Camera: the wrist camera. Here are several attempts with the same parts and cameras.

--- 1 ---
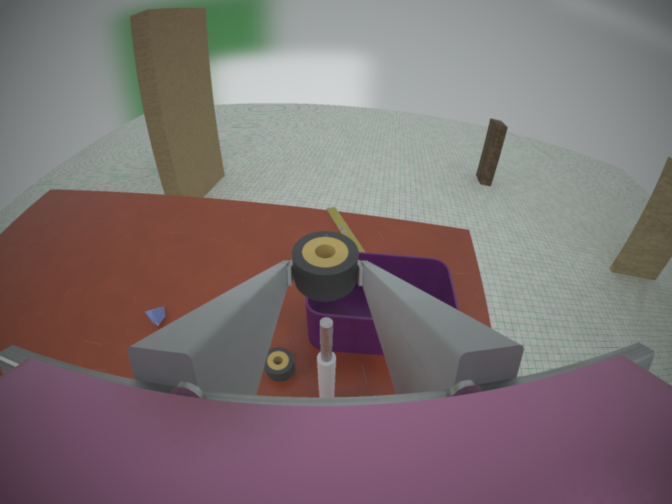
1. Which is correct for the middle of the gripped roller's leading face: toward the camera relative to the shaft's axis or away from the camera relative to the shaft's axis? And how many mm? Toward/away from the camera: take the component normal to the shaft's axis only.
Away, 0.4 mm
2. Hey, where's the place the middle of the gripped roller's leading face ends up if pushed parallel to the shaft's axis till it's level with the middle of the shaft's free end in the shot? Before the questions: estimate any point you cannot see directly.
(325, 322)

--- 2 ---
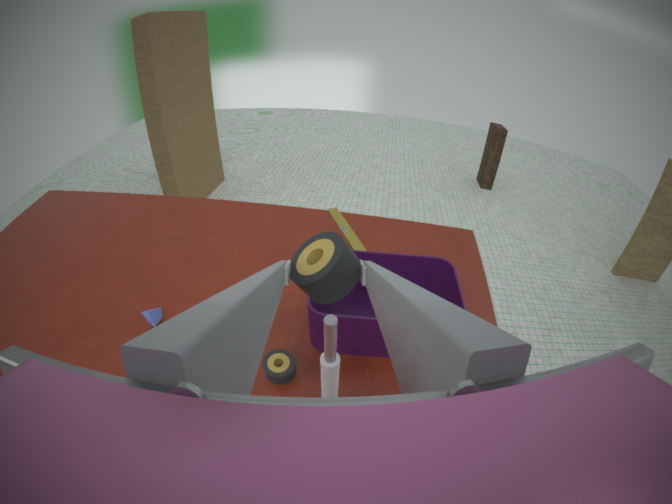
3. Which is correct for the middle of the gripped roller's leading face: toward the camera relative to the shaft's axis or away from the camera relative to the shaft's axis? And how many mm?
Away, 5.7 mm
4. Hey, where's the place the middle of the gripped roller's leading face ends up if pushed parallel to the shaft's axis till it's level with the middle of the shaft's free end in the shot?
(334, 312)

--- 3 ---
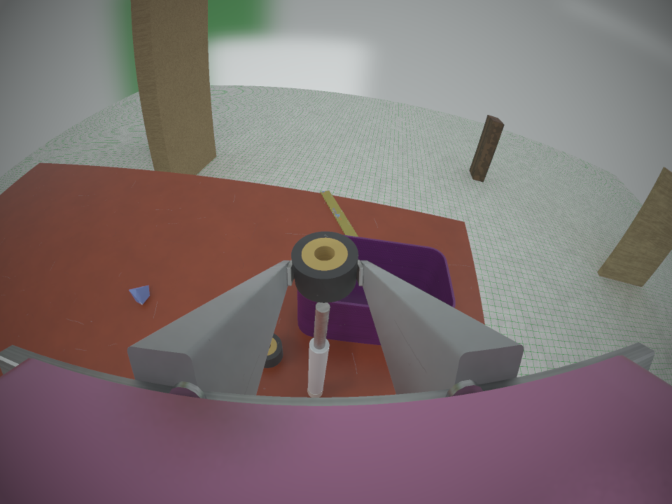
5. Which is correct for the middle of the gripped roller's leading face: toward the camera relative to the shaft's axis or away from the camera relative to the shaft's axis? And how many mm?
Away, 2.2 mm
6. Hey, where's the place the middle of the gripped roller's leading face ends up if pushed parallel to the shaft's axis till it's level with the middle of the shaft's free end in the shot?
(323, 303)

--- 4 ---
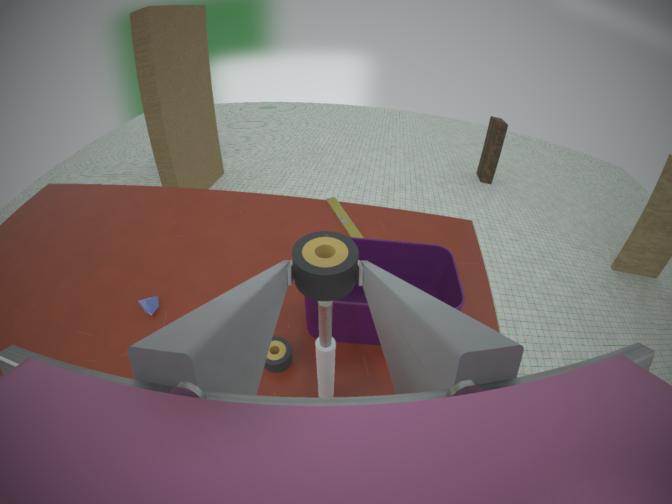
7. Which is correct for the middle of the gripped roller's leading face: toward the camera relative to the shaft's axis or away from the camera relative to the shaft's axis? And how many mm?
0.0 mm
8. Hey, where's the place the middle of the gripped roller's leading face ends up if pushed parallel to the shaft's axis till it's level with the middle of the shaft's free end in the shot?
(325, 301)

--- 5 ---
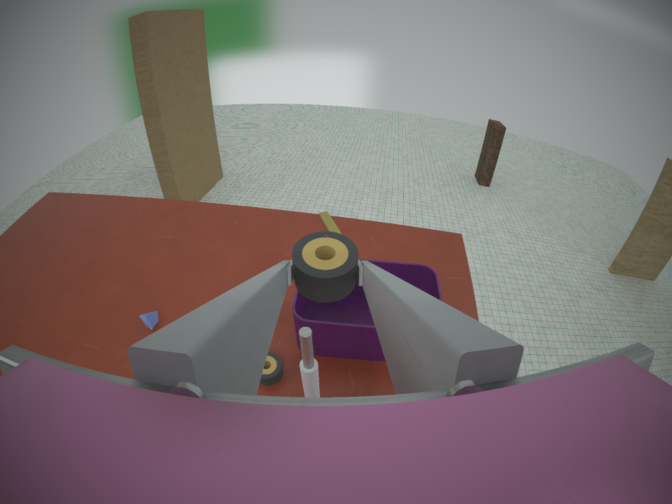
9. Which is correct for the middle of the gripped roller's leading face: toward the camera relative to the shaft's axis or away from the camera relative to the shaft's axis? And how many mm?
Away, 1.4 mm
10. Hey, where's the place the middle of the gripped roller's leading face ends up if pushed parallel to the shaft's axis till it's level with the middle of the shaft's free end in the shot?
(325, 329)

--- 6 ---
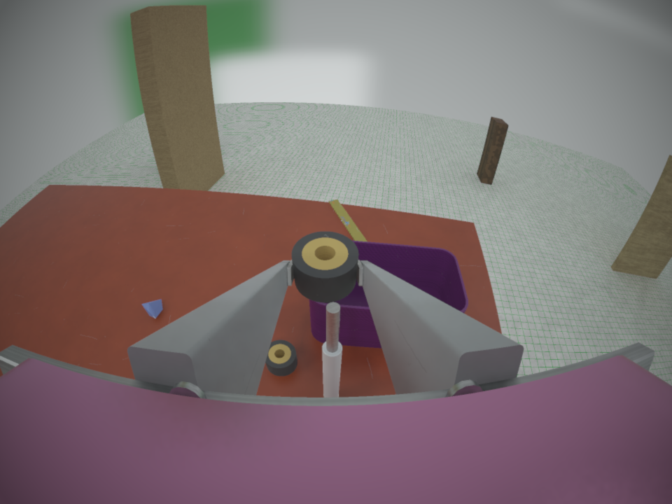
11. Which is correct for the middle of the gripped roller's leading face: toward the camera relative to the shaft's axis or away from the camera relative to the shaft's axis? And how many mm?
Away, 1.7 mm
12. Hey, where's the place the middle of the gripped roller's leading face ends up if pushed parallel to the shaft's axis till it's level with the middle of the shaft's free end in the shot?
(325, 305)

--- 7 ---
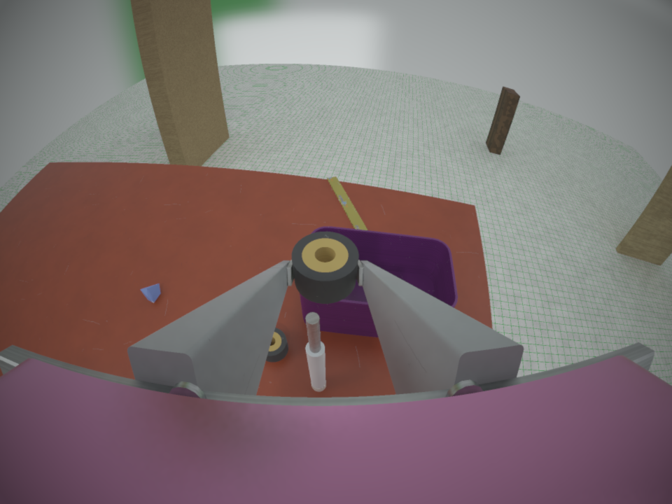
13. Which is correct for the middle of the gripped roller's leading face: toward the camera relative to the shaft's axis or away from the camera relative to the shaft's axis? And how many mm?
Away, 6.8 mm
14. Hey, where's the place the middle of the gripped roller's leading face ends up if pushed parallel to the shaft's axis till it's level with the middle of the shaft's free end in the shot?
(325, 307)

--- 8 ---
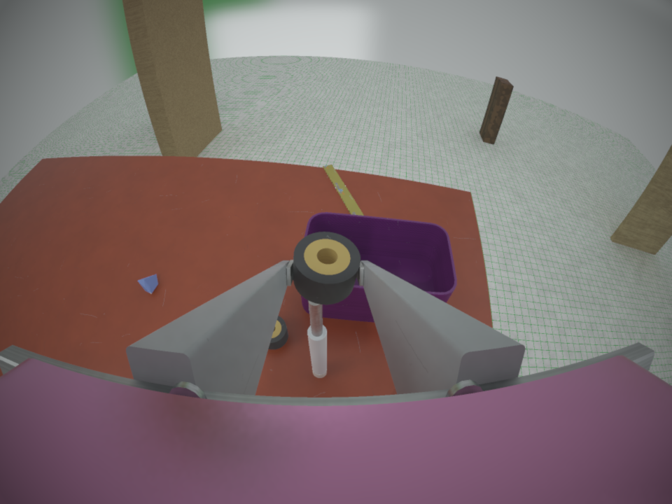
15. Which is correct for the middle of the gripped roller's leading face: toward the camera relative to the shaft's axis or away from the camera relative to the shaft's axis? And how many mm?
Toward, 0.8 mm
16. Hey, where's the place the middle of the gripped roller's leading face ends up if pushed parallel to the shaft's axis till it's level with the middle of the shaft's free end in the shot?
(324, 300)
